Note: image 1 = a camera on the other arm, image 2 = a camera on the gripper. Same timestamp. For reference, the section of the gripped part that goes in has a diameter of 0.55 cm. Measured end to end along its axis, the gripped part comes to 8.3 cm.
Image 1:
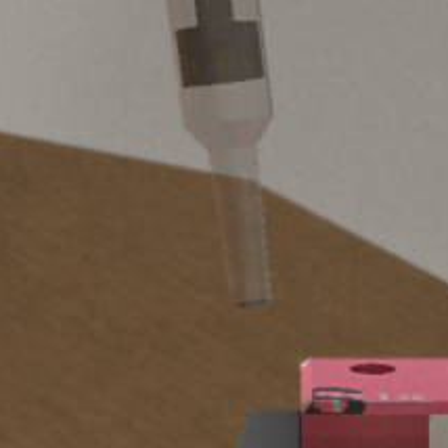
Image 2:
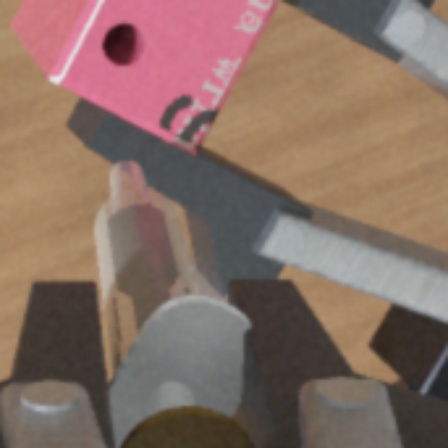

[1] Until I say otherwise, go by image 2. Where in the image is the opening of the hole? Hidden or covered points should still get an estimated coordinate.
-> [123, 44]
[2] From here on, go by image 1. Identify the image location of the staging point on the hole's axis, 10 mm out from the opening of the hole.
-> [374, 288]
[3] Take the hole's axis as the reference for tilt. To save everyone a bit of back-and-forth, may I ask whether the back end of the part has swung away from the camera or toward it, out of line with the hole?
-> Away
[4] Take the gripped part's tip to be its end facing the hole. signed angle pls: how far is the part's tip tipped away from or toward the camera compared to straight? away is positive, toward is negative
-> -3°
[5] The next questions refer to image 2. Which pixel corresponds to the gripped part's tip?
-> [126, 176]
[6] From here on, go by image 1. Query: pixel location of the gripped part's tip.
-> [252, 303]
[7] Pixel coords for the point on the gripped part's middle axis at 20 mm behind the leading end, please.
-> [229, 127]
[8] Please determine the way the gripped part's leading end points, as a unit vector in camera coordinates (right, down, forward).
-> [0.12, 0.97, 0.20]
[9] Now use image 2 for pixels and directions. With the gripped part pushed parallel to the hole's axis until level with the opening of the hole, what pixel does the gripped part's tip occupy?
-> [115, 161]
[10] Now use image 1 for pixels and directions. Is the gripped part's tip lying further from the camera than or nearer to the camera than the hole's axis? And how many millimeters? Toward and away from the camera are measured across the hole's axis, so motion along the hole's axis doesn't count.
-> 6.9 mm nearer
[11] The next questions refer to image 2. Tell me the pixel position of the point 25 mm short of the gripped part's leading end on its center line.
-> [139, 241]
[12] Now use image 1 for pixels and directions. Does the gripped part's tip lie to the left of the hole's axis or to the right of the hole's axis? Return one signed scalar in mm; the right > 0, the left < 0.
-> -14.4
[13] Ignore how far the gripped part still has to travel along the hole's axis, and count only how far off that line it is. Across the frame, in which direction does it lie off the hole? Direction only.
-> left
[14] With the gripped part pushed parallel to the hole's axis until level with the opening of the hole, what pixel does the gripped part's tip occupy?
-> [253, 382]
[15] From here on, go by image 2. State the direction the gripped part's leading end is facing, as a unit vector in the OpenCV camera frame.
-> [-0.04, -0.36, 0.93]
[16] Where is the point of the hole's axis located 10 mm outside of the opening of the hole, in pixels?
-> [135, 55]
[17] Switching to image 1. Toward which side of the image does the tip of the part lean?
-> Right
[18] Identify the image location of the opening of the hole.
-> [373, 368]
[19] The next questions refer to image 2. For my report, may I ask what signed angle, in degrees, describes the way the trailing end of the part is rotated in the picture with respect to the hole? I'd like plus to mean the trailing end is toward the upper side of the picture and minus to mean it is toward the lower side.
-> -5°
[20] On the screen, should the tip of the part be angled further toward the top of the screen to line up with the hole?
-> No
